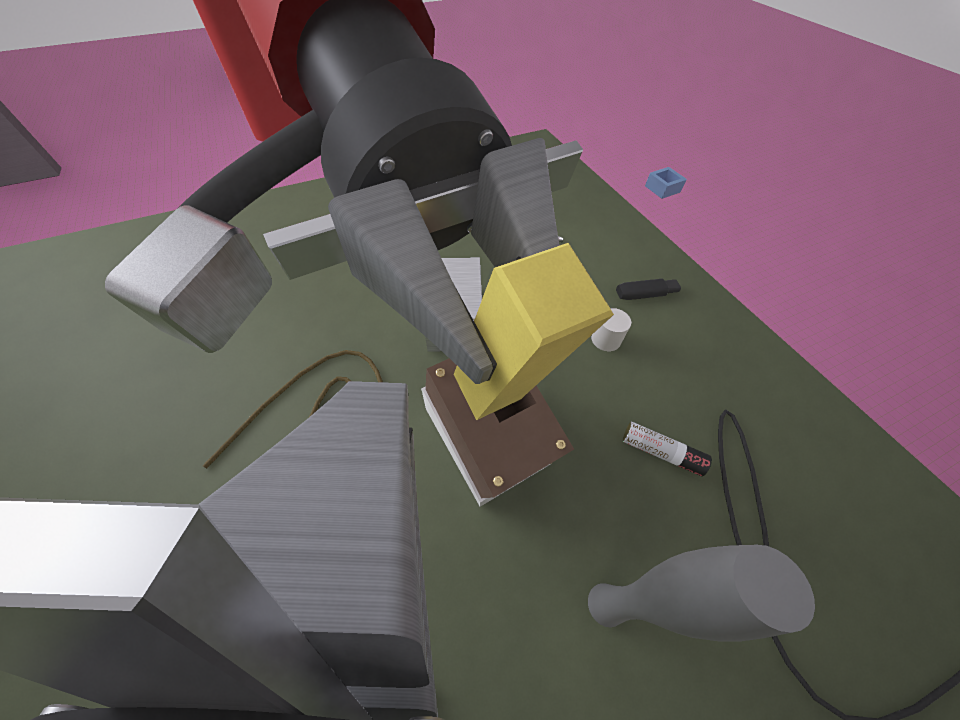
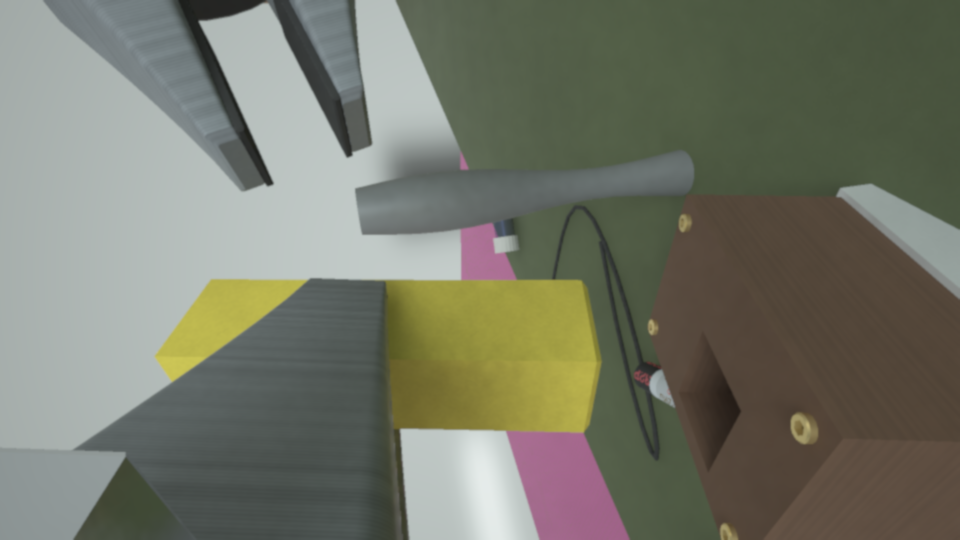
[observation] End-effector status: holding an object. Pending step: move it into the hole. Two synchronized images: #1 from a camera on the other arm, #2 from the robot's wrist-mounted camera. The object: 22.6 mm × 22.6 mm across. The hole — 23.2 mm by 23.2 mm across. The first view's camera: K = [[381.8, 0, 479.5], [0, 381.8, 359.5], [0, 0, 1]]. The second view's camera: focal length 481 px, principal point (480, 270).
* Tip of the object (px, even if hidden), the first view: (486, 387)
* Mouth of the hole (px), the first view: (507, 393)
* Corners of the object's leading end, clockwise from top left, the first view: (456, 376), (495, 359), (516, 398), (477, 417)
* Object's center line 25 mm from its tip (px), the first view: (499, 369)
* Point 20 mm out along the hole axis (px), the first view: (516, 382)
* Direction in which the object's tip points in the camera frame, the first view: [-0.18, 0.35, 0.92]
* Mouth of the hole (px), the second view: (705, 400)
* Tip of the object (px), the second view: (588, 355)
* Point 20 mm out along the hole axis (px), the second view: (620, 398)
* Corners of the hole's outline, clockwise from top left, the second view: (702, 330), (741, 411), (708, 472), (678, 392)
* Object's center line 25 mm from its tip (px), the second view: (470, 353)
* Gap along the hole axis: 30 mm
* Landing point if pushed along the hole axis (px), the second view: (732, 358)
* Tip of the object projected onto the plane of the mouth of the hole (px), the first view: (477, 403)
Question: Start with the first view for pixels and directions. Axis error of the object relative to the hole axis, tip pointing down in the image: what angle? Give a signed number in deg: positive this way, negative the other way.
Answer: 0
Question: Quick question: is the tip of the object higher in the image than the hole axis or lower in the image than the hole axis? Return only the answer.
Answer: Lower
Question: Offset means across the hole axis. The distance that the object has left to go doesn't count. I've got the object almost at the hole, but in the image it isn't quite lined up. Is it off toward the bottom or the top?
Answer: bottom
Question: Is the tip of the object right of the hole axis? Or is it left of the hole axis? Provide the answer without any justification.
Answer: Left
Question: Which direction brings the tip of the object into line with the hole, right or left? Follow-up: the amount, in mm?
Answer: 16 mm right
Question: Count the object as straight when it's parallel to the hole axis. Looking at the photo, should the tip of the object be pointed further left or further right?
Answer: It should be pointed further right.
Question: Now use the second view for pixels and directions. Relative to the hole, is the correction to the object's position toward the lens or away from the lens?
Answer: Away from the lens
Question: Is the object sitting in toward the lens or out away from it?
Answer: in
